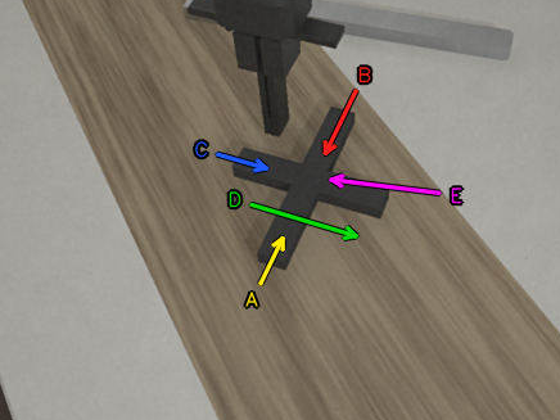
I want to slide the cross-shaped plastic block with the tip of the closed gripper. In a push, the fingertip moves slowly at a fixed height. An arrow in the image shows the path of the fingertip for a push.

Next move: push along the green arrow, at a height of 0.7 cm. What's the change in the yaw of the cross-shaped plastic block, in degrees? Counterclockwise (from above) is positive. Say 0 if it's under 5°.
45

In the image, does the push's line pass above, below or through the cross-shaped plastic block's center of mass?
Below it

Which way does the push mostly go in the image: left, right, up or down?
right

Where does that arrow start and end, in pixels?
From [251, 204] to [356, 236]
